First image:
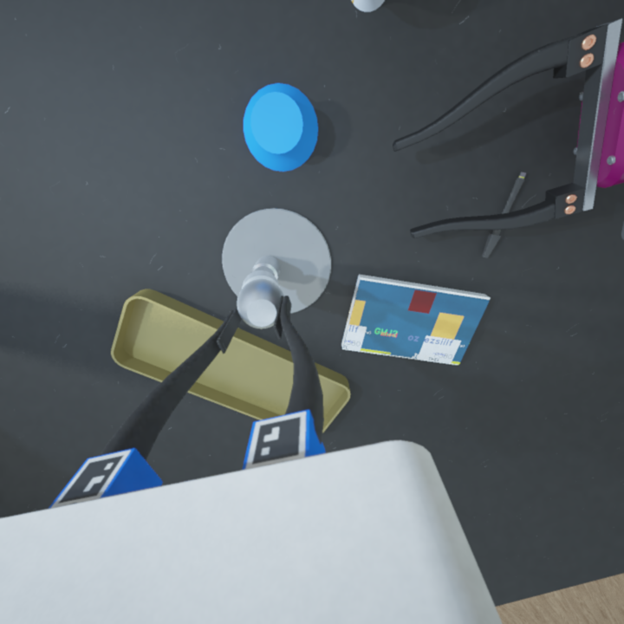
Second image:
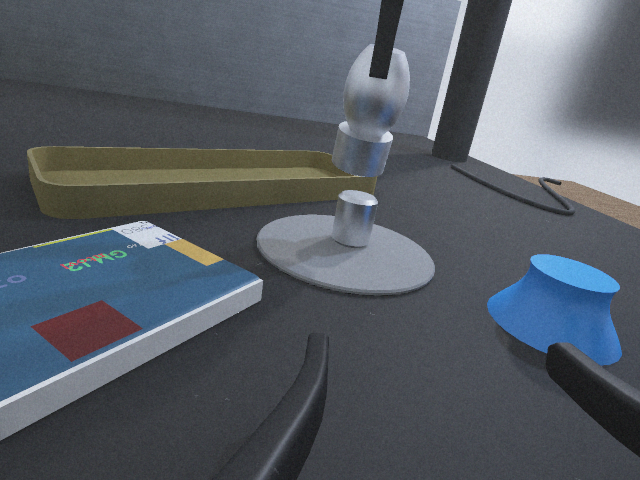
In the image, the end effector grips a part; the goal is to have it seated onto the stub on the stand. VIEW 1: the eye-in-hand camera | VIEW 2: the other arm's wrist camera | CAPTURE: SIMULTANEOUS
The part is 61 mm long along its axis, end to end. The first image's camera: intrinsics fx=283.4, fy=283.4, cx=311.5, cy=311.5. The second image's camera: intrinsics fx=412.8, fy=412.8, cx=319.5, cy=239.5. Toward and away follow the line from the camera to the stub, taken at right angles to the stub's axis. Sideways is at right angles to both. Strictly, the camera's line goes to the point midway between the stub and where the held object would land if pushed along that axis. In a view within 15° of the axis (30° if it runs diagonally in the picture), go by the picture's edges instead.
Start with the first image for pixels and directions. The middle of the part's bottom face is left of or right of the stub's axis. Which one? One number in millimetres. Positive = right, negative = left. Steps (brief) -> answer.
Leading end at [261, 288], stub at [263, 276]
Gap along the axis ≈ 16.6 mm
Pushed straight on, it lands at [264, 281]
Its miss has a component of 2.4 px right
Scale that way ≈ 1.19 px/mm
Offset = 2.4 / 1.19 = 2.0 mm
Final answer: 2.0
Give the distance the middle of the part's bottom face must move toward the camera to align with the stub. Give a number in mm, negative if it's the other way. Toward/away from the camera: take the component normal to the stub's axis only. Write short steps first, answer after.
The first image: leading end at [261, 288], stub at [263, 276]
The second image: leading end at [357, 165], stub at [358, 195]
Let g be the gap along the axis, d the offset away from the first image's camera, and s the offset to the right in the first image
s ≈ 2.0 mm
In the first image it looks 9.4 mm out along the axis: 0.36 g + 0.93 d - 0.01 s = 9.4
In the second image it looks 16.3 mm out along the axis: 0.97 g + 0.18 d - 0.19 s = 16.3
Solving: g = 16.5 mm, d = 3.7 mm
Final answer: 3.7
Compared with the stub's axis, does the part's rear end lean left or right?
Right
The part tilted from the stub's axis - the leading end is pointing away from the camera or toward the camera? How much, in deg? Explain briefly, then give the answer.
Leading end at [261, 288]
50 mm back along its center line: [261, 307]
If it were straight, that would be at [248, 316]
The difference has a component of 12.2 px toward the camera
At about 1.37 px/mm, that's 12.2 / 1.37 = 8.9 mm
Its rear end leans asin(8.9 / 50) = 10° that way, so its leading end points away from the camera
Final answer: Away, 10 degrees
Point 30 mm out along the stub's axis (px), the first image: [257, 289]
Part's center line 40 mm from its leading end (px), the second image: [375, 92]
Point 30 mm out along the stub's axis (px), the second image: [369, 142]
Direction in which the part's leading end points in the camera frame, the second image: [-0.18, 0.81, 0.56]
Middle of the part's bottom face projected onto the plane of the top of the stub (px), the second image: [352, 193]
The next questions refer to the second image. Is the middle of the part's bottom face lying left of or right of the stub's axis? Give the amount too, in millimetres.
Left, 4.0 mm
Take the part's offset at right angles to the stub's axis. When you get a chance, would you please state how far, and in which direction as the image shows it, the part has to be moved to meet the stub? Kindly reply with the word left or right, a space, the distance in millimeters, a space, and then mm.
right 4.0 mm
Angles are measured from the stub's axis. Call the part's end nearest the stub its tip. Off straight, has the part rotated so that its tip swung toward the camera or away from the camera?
Away from the camera
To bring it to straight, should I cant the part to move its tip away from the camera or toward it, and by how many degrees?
Tip toward the camera, 11°
